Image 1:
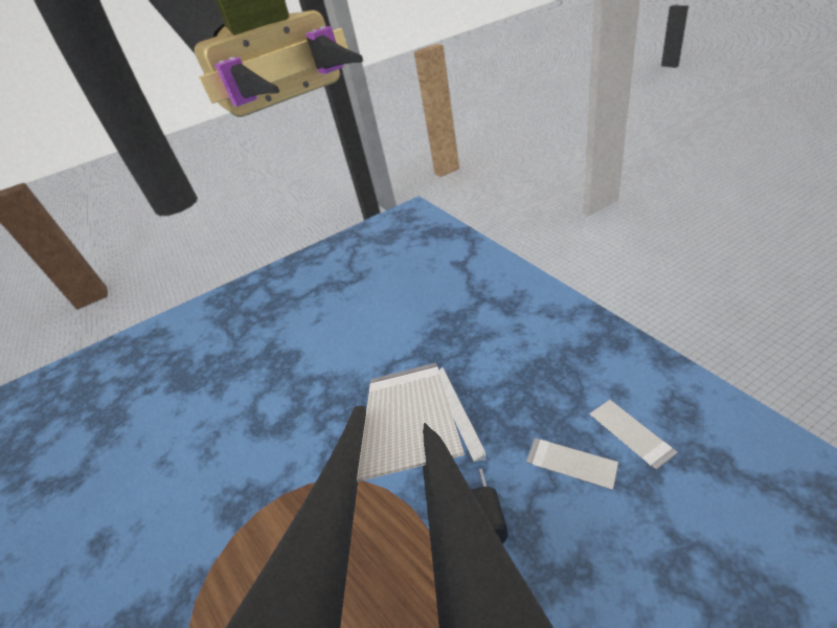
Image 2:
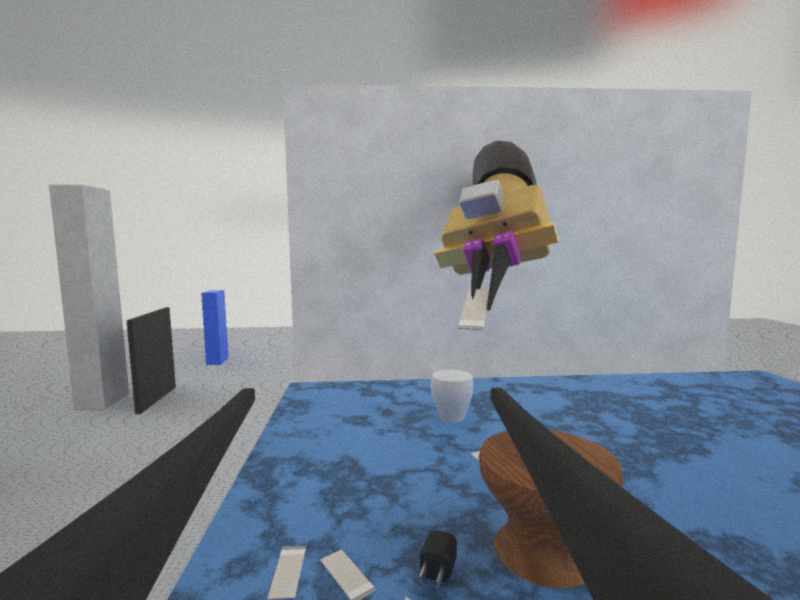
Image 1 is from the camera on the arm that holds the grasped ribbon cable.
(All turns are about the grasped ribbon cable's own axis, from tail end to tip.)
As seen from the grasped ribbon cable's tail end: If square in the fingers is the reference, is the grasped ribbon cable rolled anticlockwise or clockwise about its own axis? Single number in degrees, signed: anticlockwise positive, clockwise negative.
14.9
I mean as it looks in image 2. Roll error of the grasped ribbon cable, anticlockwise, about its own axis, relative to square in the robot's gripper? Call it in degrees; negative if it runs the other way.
-14.9
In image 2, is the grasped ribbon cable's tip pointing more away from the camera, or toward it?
toward
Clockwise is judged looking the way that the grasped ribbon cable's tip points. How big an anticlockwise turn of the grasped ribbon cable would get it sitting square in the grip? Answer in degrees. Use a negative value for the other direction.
-14.9
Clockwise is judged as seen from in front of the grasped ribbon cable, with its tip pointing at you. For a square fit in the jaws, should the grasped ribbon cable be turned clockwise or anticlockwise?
anticlockwise
